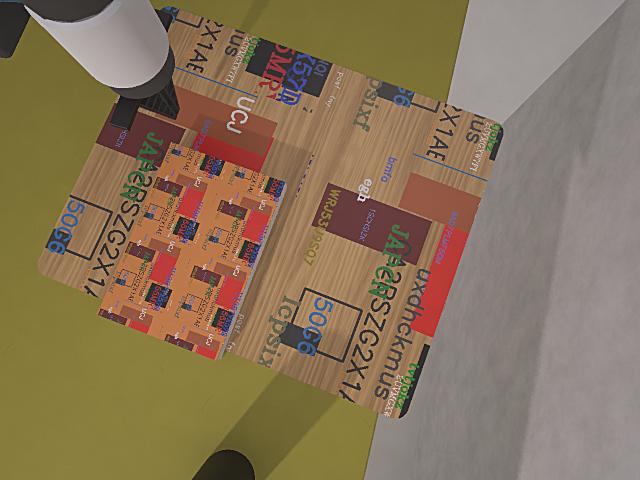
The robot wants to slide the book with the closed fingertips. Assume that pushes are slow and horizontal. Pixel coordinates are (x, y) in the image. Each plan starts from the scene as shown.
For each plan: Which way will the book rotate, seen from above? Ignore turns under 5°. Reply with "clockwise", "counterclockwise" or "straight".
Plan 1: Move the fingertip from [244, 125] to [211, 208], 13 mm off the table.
straight
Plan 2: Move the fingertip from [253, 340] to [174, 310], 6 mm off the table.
clockwise
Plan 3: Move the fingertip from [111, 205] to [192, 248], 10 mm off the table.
straight
